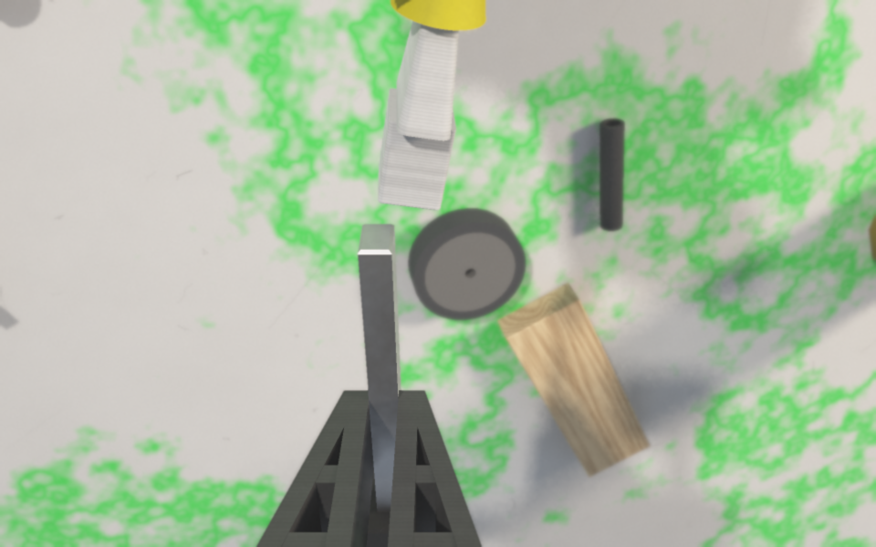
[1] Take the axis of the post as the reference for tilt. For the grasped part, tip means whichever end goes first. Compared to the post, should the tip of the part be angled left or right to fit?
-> Right.
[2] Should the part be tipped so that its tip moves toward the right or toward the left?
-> Its tip should move toward the right.
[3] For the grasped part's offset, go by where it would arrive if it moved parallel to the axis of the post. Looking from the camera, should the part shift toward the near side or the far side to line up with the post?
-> Near side
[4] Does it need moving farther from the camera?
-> No.
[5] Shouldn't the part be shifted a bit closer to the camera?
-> Yes
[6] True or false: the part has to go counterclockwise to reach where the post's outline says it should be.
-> False.
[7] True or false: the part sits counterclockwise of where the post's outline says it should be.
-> True.
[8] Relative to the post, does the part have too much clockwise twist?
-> No.
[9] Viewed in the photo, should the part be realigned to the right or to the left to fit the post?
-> Left
